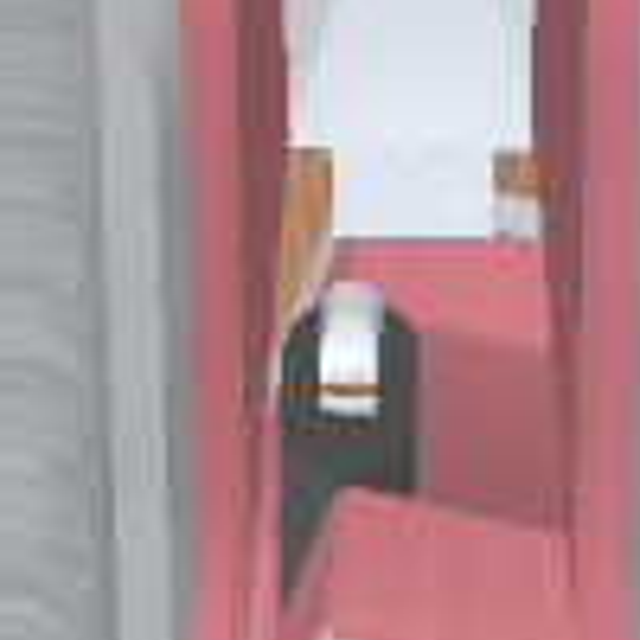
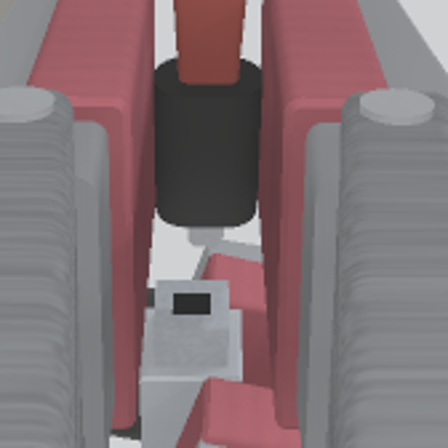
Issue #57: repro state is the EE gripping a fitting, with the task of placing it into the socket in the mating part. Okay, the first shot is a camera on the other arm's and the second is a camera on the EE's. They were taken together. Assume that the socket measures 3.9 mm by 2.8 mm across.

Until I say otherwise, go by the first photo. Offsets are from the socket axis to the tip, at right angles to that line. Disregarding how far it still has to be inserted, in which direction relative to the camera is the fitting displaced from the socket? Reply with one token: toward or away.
toward
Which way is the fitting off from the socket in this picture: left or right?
left
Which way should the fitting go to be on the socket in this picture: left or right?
right
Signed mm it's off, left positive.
2.8 mm
